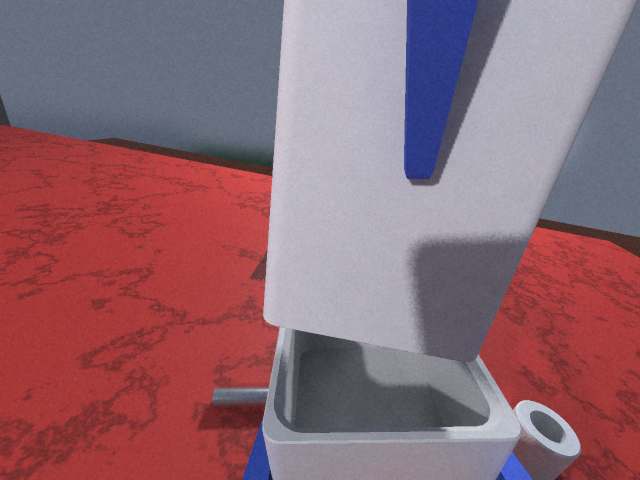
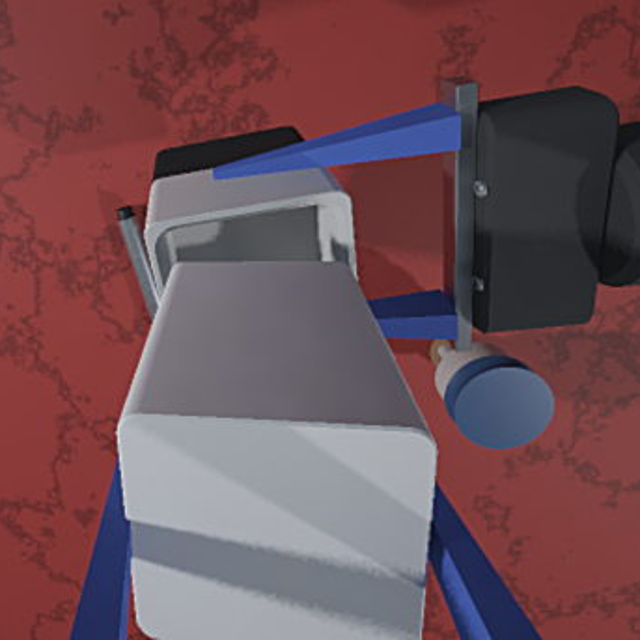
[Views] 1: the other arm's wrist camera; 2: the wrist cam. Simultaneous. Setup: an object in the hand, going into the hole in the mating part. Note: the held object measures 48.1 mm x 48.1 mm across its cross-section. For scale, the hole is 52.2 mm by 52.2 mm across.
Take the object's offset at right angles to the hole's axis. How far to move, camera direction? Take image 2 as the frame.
3.1 mm toward the camera.
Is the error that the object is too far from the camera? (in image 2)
Yes
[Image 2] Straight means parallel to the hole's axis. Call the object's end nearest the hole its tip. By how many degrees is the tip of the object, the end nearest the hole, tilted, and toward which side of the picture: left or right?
5° to the right
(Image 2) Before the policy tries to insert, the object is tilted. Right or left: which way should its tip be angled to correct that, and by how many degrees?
Left, 5 degrees
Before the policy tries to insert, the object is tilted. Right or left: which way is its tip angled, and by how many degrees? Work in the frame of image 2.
Right, 5 degrees
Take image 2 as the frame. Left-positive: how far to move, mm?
-2.4 mm
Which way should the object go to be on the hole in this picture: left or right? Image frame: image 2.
right
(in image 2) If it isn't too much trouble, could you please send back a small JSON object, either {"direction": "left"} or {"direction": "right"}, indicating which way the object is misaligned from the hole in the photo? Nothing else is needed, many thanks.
{"direction": "left"}
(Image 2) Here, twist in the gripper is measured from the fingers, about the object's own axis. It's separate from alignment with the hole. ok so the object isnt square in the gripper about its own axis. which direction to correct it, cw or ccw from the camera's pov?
cw
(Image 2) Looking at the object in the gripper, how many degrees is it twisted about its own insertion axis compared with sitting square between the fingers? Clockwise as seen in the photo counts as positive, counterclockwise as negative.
-2°
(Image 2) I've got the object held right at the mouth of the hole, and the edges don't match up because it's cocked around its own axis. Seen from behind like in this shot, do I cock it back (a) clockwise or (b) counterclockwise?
b
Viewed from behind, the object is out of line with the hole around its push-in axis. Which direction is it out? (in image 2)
Clockwise
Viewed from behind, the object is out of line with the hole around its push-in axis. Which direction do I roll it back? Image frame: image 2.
Counterclockwise
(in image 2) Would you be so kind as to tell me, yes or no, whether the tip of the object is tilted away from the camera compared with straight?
Yes
